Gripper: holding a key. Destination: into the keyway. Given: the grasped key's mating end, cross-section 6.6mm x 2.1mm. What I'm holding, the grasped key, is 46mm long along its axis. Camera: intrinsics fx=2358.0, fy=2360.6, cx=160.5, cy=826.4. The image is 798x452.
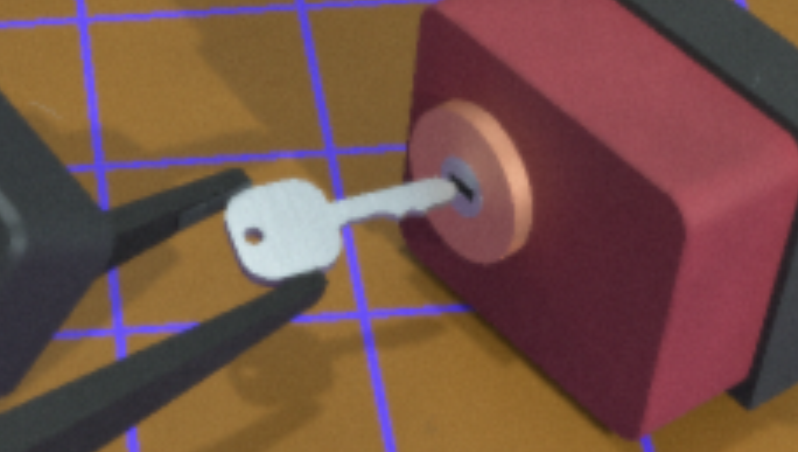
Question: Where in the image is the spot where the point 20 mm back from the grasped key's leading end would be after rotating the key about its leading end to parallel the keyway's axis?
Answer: (374, 231)
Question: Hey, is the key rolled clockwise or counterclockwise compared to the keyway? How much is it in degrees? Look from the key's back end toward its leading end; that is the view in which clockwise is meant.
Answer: Unclear from this view: somewhere between 21° clockwise and 23° counterclockwise. I'd look again from closer, or from another side.
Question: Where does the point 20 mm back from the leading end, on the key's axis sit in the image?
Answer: (359, 214)
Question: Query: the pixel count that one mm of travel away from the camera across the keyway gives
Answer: 2.8
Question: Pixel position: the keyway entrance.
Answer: (461, 187)
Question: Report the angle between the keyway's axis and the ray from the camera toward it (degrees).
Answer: 58
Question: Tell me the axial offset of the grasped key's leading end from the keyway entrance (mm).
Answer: 2
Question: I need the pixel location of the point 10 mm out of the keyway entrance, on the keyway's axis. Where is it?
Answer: (421, 207)
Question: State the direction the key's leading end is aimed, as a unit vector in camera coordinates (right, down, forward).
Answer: [0.95, -0.27, 0.17]
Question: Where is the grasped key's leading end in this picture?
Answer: (454, 190)
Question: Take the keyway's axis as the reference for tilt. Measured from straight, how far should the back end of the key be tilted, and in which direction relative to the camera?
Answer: 12°, toward the camera
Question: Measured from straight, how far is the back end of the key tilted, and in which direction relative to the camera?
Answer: 12°, away from the camera
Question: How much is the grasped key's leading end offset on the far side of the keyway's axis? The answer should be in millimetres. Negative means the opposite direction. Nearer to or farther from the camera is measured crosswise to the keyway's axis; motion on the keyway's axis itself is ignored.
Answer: 0
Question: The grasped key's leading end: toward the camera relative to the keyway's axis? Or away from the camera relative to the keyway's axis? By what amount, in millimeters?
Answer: 0 mm
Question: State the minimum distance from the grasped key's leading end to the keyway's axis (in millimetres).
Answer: 0
